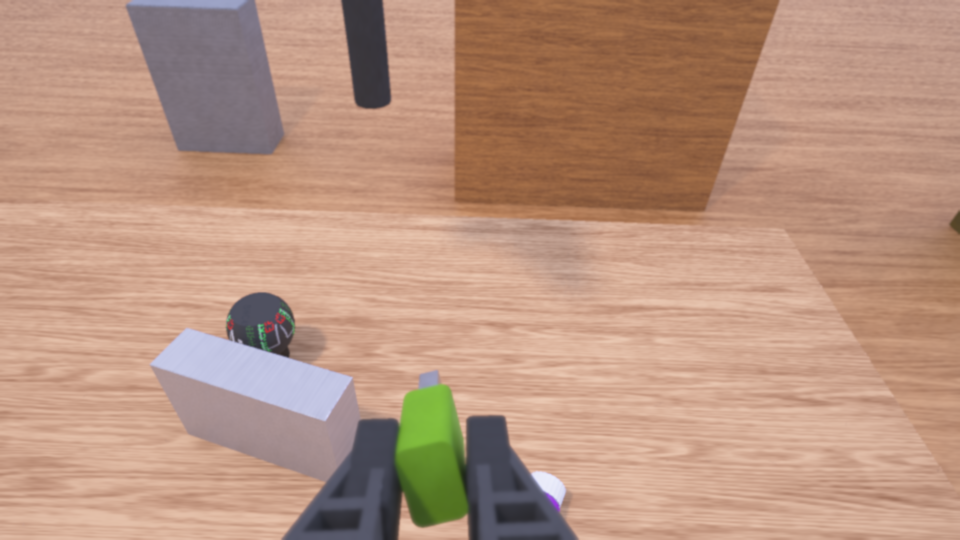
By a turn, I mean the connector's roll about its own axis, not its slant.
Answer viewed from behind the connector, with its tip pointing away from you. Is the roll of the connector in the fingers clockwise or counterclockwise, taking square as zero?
counterclockwise
